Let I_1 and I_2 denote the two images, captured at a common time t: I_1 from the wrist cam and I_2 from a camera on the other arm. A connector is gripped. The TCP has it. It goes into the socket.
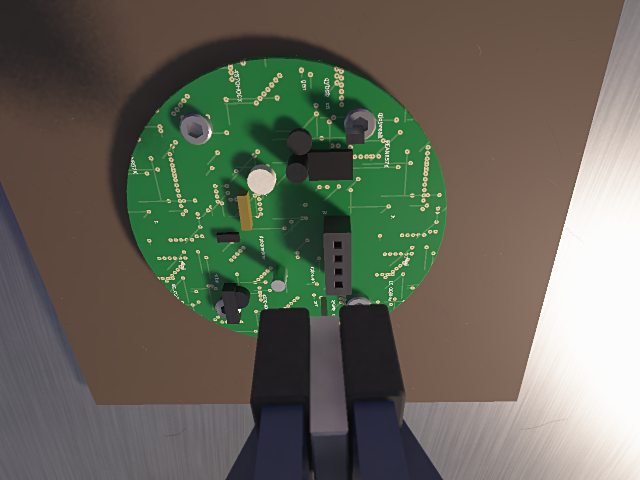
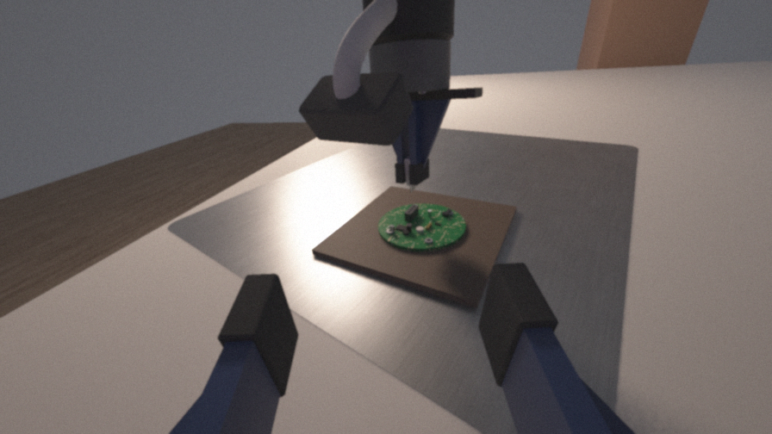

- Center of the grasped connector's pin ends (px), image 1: (324, 322)
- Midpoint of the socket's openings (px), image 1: (338, 265)
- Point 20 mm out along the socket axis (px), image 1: (339, 328)
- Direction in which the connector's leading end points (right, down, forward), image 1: [-0.03, -0.50, 0.87]
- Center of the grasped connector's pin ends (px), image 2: (413, 190)
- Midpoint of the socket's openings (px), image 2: (411, 209)
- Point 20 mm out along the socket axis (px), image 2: (410, 187)
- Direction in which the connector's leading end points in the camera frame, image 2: [0.11, 0.88, 0.47]
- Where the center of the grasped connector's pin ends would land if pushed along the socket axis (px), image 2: (414, 209)
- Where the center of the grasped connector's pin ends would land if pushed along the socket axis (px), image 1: (325, 265)
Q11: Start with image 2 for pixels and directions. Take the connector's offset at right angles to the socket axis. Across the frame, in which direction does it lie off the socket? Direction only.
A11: right
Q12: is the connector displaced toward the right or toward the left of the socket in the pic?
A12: toward the right
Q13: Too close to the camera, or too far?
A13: Too close.
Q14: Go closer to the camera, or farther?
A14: Farther.
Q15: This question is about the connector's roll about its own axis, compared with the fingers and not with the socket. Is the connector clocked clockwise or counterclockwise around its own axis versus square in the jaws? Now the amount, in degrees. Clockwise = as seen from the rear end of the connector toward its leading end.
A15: 0°
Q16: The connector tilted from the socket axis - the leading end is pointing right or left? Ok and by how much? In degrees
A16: 2° right
